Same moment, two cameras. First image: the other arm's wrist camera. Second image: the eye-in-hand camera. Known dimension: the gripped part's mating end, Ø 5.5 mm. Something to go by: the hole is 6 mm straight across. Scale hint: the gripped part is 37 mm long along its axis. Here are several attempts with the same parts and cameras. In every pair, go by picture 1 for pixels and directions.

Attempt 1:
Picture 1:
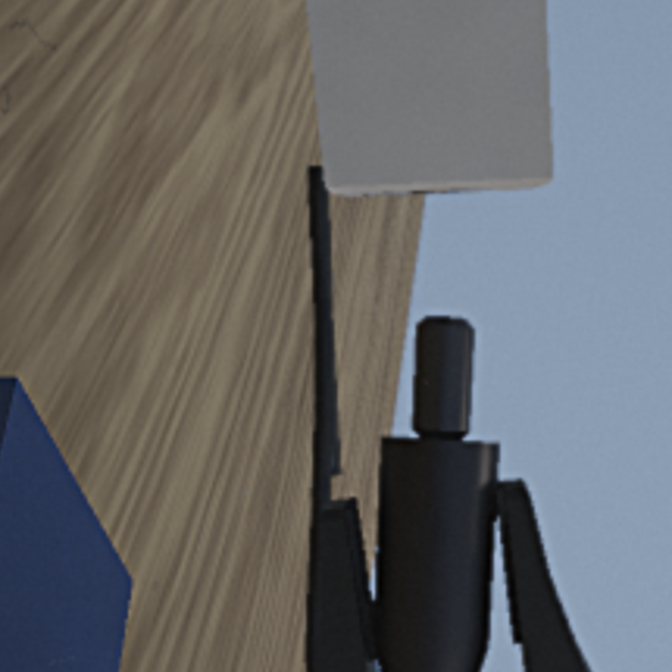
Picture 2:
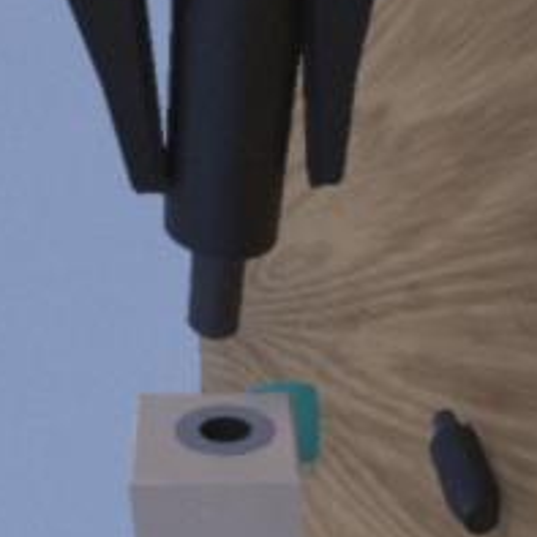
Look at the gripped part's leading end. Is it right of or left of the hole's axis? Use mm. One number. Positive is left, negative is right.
-0.8
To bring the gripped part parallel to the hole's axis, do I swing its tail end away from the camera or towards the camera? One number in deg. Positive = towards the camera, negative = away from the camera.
-9
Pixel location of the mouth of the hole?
[427, 192]

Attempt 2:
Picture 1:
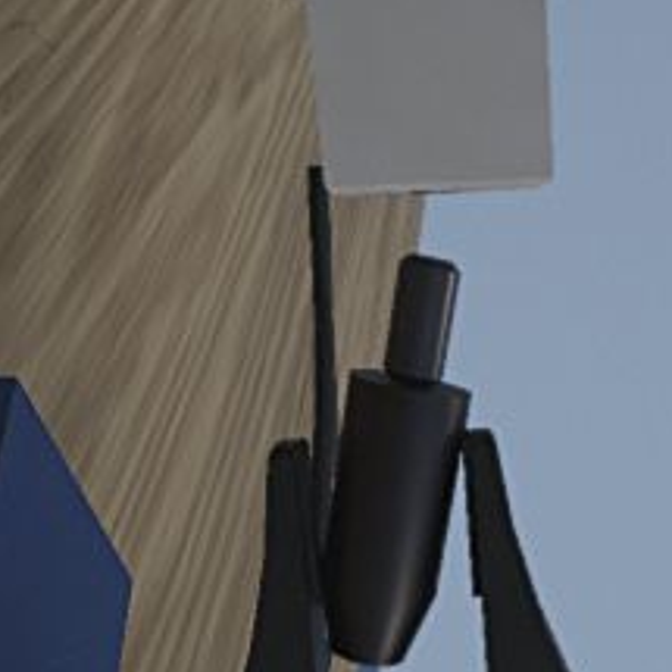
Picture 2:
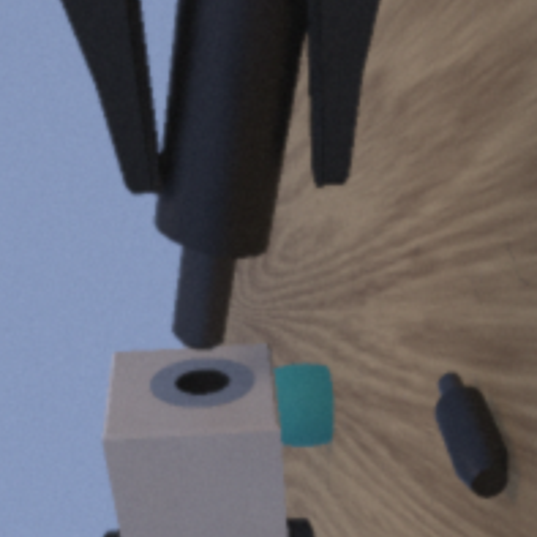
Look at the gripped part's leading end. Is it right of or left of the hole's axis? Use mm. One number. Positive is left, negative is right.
0.0
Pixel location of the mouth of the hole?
[427, 192]

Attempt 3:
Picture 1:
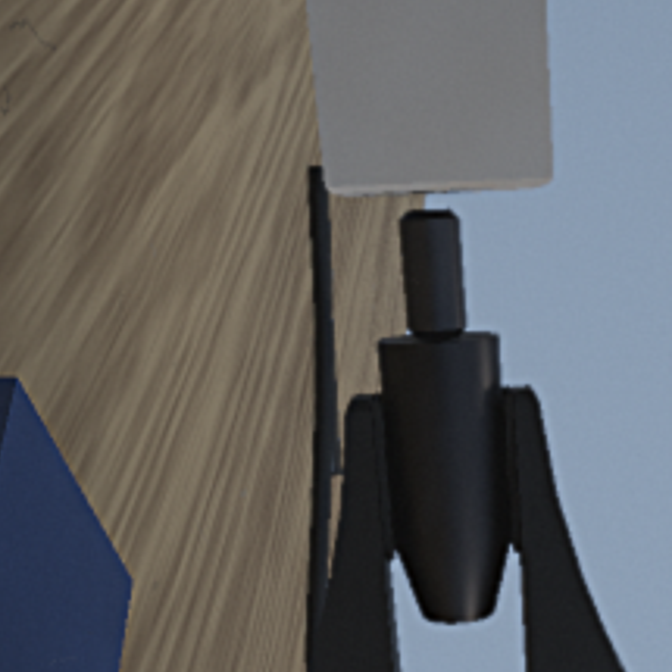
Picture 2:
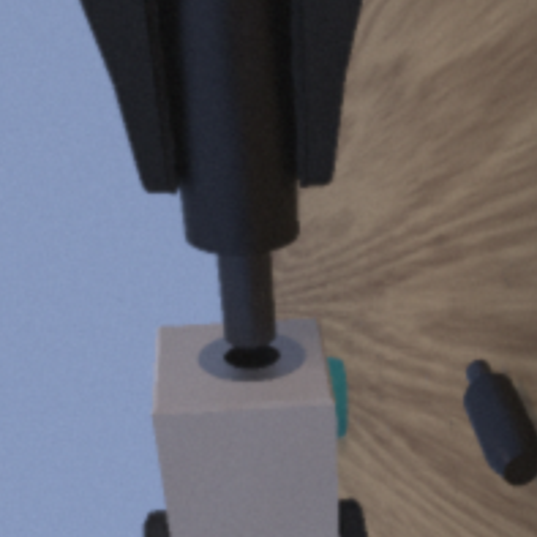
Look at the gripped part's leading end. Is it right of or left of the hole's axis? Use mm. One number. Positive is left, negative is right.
0.0
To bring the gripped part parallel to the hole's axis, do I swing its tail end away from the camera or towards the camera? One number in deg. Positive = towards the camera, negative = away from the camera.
0
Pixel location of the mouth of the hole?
[427, 192]
